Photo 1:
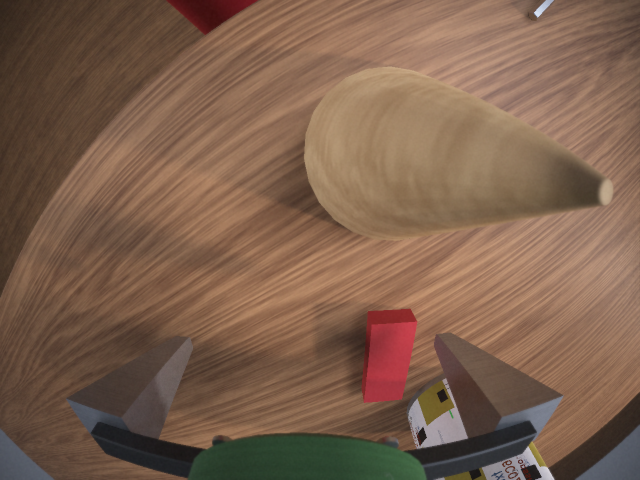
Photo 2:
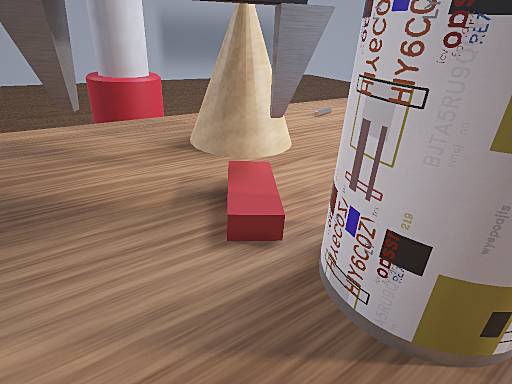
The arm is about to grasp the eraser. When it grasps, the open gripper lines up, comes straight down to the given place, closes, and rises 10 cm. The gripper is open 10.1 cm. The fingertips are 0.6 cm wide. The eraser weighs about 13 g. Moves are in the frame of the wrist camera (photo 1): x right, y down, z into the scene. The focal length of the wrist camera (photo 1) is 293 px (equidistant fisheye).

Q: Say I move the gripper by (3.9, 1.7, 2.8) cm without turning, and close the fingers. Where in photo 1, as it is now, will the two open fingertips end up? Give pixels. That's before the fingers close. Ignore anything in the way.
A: (290, 359) and (477, 345)

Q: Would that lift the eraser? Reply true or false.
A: false
